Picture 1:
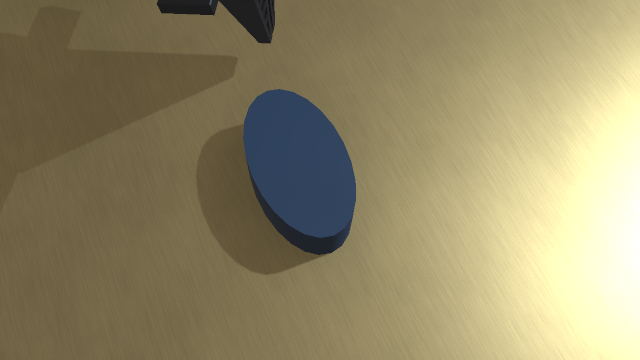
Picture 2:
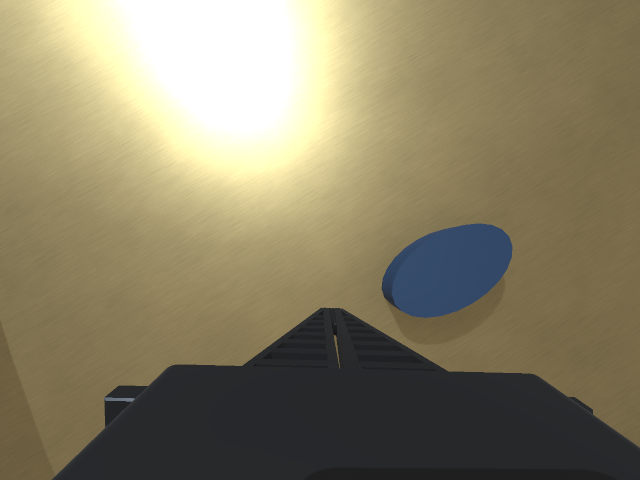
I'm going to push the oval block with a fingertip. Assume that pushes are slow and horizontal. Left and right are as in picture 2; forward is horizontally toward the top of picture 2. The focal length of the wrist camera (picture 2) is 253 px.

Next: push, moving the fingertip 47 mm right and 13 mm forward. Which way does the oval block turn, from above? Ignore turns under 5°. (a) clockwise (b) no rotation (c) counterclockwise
b
